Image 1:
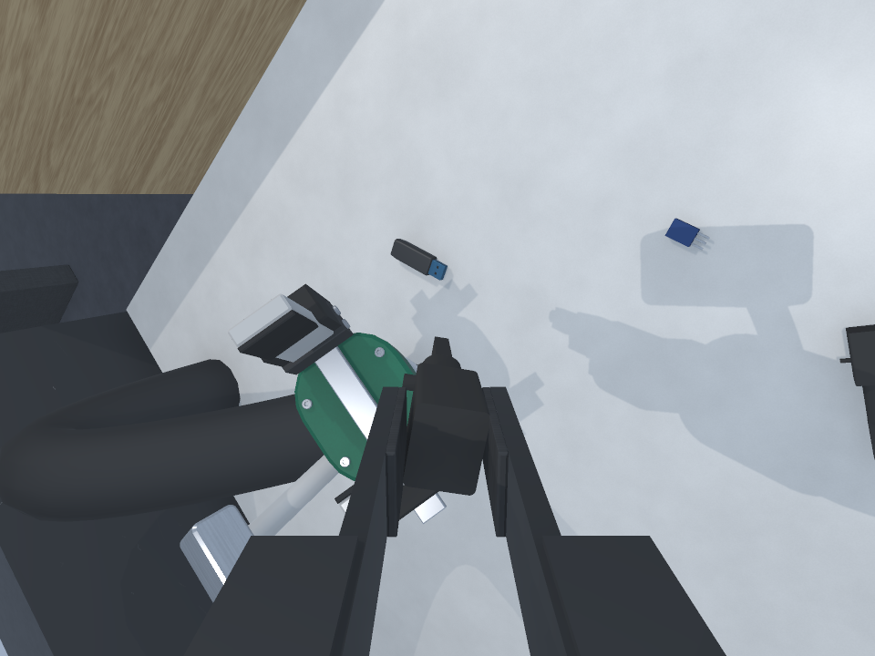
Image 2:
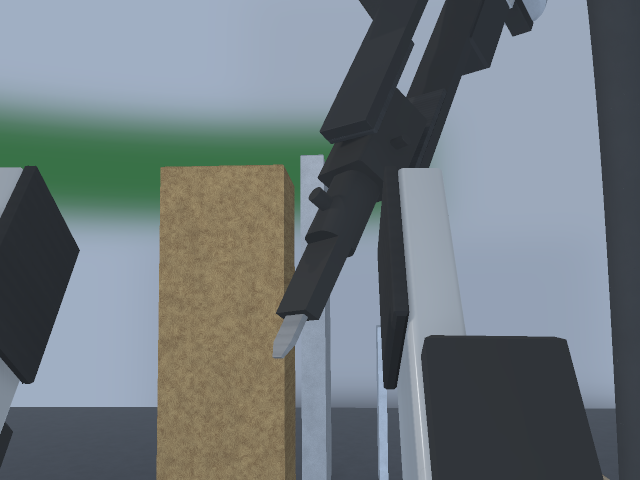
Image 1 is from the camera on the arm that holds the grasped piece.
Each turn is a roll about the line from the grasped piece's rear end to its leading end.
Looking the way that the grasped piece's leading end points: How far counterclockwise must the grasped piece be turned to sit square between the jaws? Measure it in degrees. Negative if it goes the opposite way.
10
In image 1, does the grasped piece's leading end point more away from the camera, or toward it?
away
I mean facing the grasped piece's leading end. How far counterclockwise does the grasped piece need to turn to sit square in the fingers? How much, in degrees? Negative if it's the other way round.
-10
